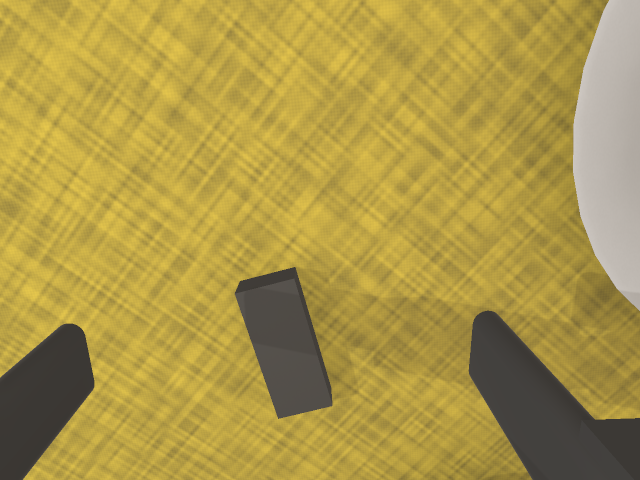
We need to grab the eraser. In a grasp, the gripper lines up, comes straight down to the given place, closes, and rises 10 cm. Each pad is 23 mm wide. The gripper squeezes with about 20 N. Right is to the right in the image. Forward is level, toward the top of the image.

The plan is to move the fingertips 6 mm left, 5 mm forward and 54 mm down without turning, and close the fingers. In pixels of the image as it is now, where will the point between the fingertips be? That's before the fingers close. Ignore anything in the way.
[275, 269]

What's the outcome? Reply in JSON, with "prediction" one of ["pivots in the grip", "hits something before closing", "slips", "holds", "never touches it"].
{"prediction": "holds"}

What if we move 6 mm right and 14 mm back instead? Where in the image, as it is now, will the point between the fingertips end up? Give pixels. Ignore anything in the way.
[301, 396]

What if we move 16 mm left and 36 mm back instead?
[232, 457]
